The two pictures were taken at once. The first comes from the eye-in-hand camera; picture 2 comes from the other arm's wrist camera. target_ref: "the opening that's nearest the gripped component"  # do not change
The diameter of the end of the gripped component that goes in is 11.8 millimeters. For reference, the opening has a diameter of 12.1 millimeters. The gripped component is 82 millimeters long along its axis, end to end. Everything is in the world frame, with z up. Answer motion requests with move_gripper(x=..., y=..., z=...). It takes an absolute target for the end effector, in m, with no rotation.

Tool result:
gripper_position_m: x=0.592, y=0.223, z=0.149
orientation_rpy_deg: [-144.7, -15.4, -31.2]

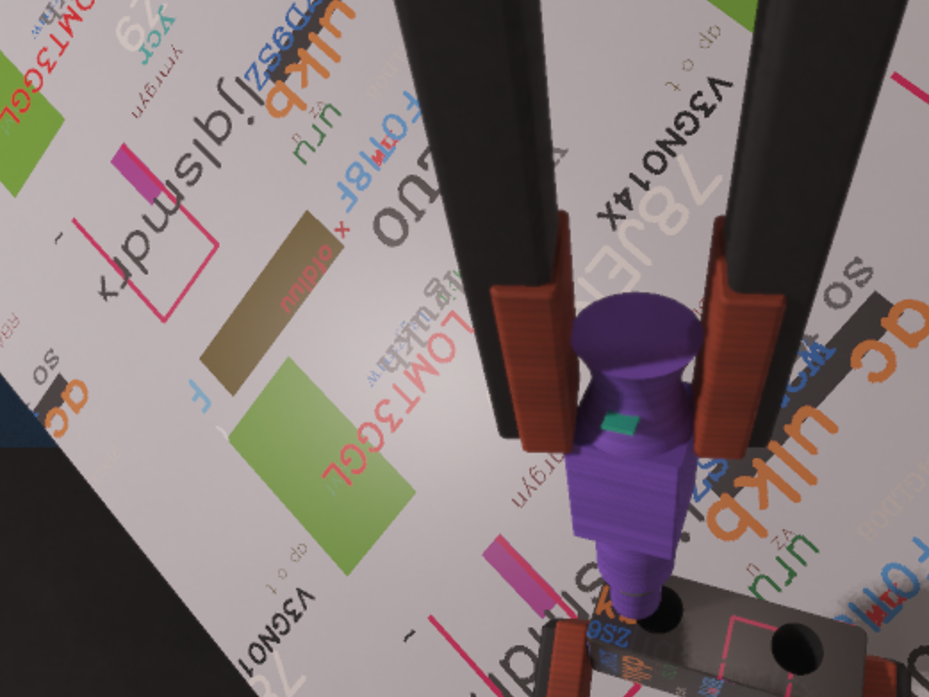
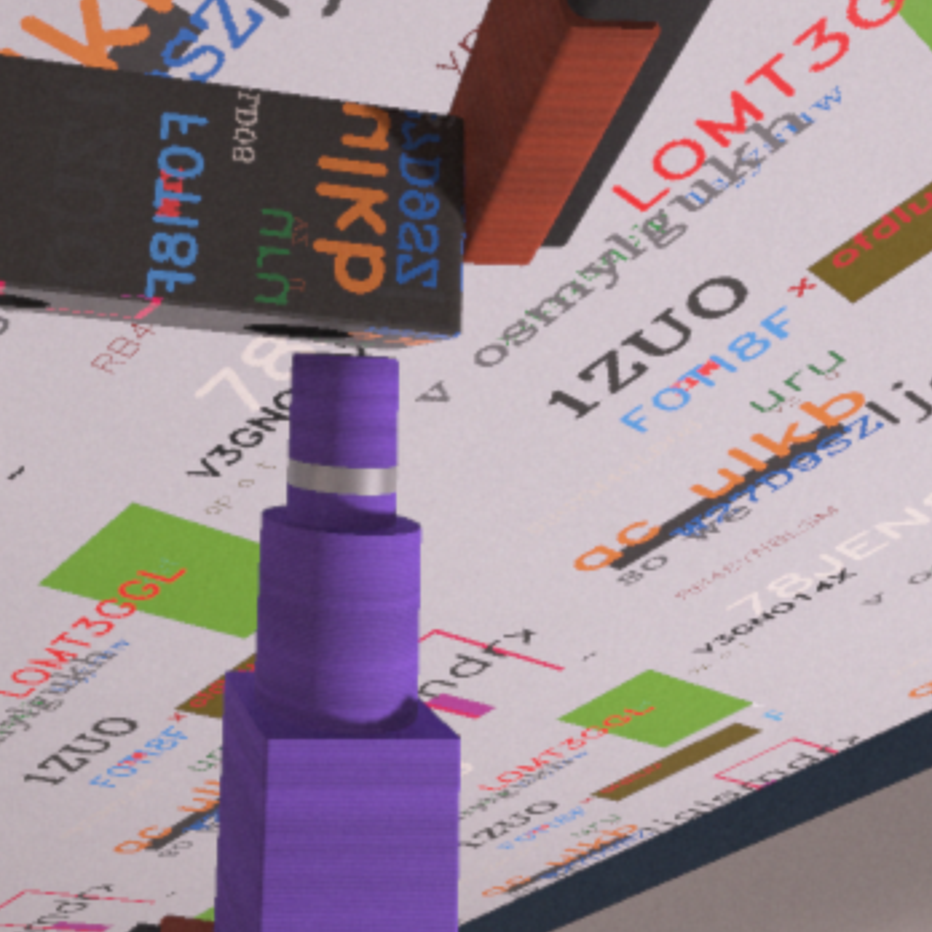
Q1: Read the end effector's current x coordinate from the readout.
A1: 0.592
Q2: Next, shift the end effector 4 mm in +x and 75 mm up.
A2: move_gripper(x=0.596, y=0.223, z=0.224)
